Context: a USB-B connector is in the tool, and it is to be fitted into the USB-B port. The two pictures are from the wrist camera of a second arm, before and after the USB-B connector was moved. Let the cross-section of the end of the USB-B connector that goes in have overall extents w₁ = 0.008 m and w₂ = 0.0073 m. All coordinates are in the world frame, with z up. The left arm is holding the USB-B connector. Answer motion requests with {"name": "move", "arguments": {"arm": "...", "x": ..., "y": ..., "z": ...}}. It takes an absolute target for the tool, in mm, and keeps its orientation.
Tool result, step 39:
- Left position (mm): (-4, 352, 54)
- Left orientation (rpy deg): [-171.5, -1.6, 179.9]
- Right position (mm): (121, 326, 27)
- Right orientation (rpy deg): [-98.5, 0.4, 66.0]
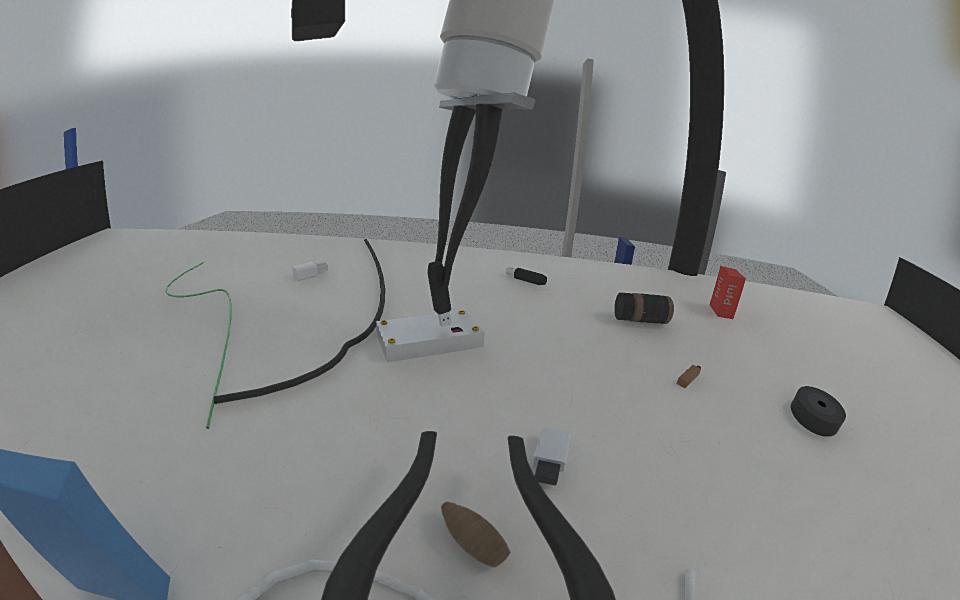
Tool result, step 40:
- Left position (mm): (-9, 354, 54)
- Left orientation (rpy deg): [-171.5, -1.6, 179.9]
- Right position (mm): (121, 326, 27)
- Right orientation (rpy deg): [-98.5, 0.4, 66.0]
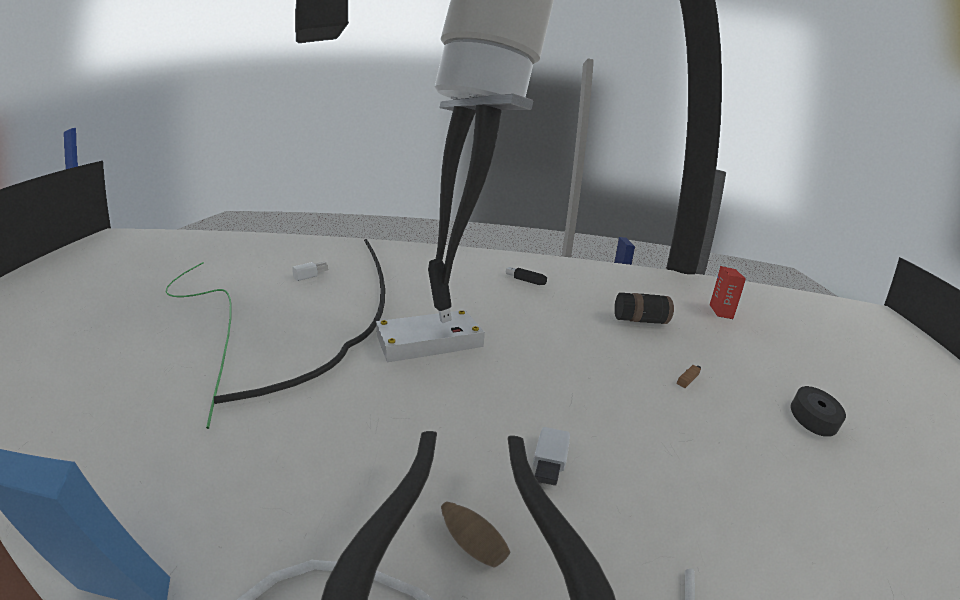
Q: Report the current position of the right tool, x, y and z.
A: (121, 326, 27)
